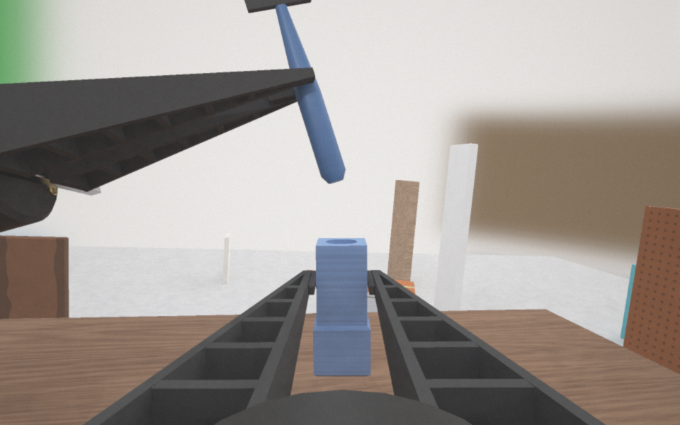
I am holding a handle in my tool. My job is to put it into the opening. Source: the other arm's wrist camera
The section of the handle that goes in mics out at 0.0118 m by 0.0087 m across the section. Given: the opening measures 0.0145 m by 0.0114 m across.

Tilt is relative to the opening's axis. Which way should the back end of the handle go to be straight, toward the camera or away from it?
Toward the camera, by 8°.
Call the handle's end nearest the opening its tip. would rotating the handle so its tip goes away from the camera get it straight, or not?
yes
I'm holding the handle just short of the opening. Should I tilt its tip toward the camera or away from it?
Away from the camera.
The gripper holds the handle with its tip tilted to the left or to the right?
The tip is tilted to the right.
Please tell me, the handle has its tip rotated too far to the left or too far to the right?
Too far to the right.
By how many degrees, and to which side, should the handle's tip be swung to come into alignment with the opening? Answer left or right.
17 degrees, left
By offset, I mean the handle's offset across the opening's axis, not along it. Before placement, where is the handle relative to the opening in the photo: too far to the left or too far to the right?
It's too far to the left.
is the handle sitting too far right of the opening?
no
